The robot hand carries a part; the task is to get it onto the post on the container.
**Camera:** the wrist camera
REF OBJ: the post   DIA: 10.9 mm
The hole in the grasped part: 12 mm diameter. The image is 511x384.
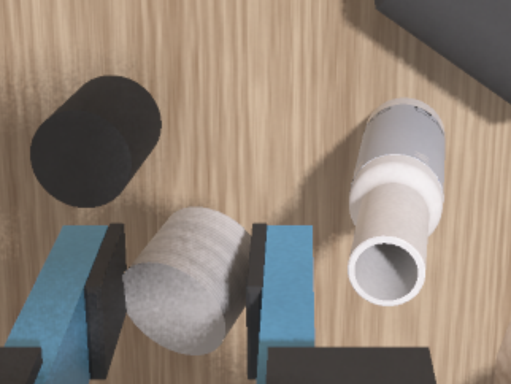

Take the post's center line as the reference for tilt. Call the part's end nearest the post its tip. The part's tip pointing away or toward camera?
toward
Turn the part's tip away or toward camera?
away
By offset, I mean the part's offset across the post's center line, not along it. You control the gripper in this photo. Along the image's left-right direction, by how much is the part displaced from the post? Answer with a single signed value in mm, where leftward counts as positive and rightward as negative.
+23.1 mm
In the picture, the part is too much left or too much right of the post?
Too much left
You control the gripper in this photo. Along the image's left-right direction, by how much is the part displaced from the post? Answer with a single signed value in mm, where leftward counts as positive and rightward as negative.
+23.1 mm
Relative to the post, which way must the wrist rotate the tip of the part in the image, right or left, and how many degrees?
Left, 11.3 degrees
